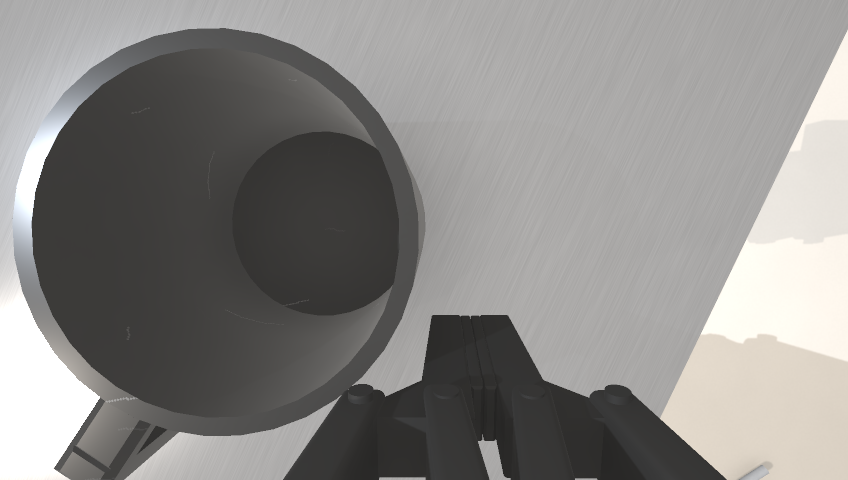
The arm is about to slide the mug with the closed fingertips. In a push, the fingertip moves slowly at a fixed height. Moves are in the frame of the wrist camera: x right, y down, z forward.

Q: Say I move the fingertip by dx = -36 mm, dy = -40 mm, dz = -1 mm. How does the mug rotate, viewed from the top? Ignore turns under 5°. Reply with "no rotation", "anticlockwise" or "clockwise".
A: anticlockwise

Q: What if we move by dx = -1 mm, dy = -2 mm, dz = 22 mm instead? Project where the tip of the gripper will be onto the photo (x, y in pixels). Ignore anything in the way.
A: [460, 315]

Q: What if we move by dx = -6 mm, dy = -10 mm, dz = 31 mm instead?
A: [442, 287]

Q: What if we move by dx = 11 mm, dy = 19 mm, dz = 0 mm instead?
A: [511, 409]

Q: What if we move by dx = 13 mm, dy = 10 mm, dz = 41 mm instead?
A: [497, 344]

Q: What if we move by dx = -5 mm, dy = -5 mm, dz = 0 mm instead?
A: [449, 316]

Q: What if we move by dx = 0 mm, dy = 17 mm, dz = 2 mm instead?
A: [469, 399]
